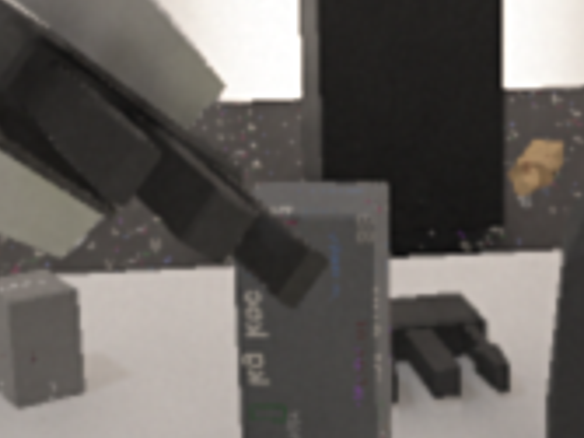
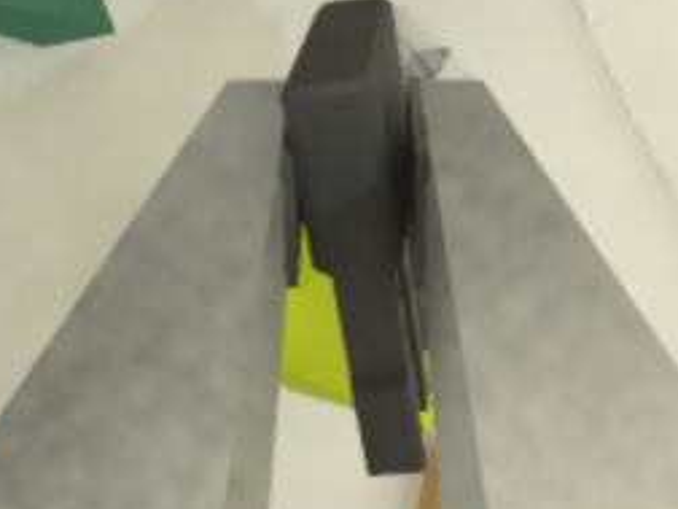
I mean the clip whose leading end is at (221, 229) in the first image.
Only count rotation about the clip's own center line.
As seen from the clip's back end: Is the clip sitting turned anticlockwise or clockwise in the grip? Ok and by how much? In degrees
Clockwise, 5°
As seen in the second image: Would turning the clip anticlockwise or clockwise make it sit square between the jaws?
Anticlockwise
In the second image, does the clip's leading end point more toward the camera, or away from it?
Away
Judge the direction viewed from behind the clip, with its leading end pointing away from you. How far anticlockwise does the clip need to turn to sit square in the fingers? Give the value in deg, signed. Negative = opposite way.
5
